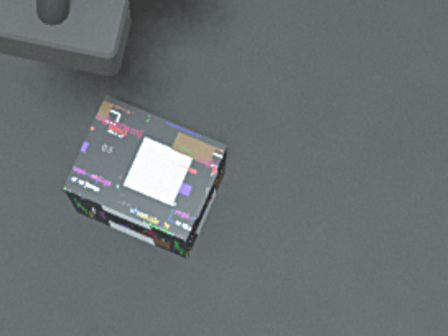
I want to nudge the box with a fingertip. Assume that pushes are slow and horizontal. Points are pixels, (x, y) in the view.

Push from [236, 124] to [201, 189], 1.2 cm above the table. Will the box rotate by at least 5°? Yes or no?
Yes
